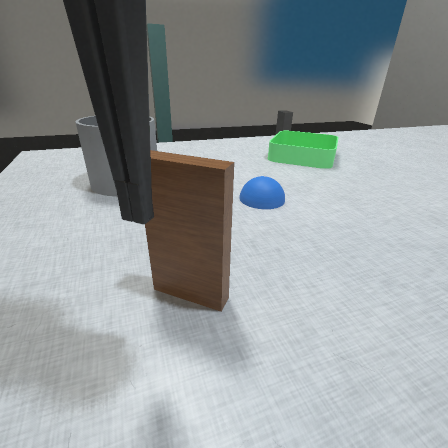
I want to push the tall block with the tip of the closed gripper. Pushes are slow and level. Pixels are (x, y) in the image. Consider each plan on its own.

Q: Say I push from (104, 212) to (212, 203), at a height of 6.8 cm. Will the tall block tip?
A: Yes.

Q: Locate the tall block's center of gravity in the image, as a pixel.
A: (187, 235)

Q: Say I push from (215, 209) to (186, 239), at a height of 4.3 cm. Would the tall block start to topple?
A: Yes
